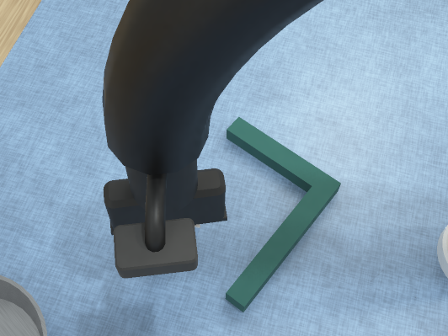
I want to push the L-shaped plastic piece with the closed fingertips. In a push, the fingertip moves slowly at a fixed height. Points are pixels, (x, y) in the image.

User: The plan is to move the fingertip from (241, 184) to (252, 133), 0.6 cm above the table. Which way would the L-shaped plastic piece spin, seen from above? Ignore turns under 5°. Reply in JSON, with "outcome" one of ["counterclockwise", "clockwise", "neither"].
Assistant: {"outcome": "clockwise"}

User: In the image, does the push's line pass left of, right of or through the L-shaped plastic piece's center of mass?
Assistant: Left of it

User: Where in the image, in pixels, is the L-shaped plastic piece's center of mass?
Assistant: (280, 203)

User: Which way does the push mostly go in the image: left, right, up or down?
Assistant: up
